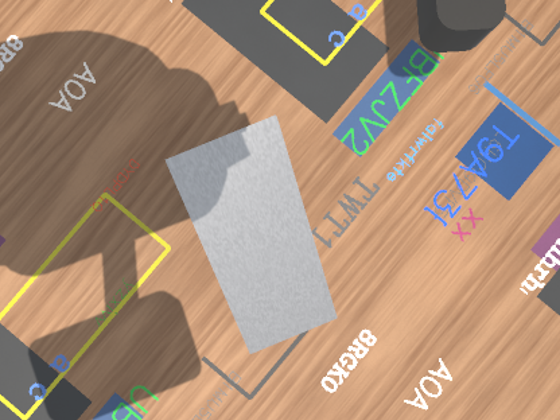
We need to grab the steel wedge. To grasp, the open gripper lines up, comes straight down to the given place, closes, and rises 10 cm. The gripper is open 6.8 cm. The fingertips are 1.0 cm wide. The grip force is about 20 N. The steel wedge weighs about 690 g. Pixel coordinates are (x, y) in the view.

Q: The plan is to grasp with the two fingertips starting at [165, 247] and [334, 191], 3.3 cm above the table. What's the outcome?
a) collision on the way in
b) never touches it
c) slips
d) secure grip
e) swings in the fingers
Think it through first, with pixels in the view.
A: Way in: clear.
The fingers overlap it by 0.3 cm from their tips.
Width at the pads: 4.1 cm
Once gripped, the pads press on it about 5° from head-on.
Weight: about 690 g
Center of mass: [249, 223], 0.3 cm horizontally from the middle of where it's gripped
The pads can hold that.
Answer: d
